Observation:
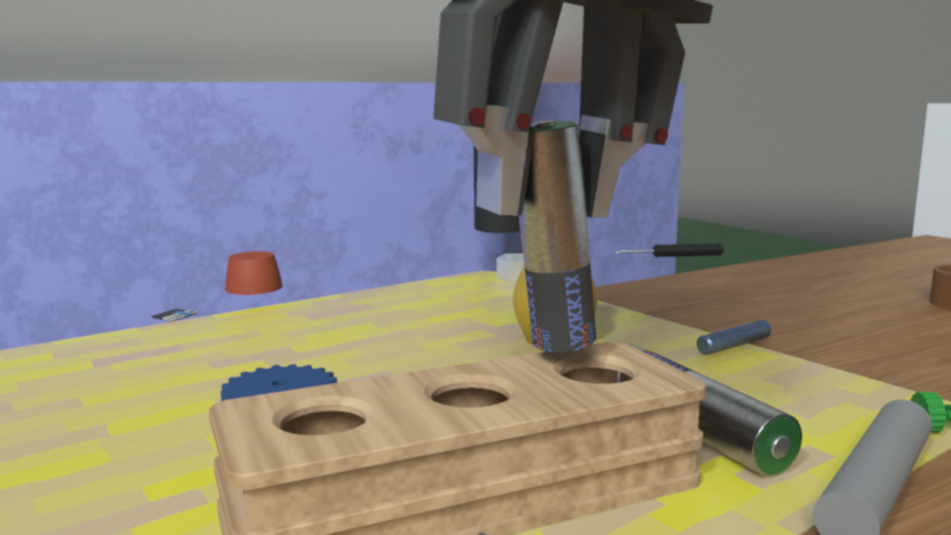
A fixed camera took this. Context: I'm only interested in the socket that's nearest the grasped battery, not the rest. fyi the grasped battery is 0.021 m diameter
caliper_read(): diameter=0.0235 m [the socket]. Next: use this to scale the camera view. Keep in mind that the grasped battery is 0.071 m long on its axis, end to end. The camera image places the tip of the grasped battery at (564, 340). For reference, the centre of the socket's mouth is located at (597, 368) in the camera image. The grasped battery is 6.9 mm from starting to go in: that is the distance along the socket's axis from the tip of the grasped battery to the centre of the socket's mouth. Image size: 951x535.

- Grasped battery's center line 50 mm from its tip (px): (550, 190)
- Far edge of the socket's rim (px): (596, 356)
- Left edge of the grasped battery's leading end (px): (532, 342)
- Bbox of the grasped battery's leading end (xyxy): [532, 328, 596, 353]
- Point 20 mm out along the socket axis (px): (598, 308)
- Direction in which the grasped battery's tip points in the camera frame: [0.12, 0.95, 0.28]
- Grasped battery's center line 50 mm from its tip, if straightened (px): (567, 188)
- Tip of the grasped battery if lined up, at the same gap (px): (597, 348)
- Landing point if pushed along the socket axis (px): (564, 360)

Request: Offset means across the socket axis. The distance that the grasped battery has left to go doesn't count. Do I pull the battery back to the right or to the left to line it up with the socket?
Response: right

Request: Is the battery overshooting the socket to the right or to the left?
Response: left

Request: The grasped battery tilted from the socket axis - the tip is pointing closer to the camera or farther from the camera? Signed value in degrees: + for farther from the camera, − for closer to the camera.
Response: 5

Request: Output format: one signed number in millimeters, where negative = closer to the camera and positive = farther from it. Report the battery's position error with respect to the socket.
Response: 6.7

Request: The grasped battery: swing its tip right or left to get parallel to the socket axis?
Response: Left

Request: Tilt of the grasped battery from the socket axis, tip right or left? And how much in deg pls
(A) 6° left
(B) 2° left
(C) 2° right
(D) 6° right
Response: D
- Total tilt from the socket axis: 7°
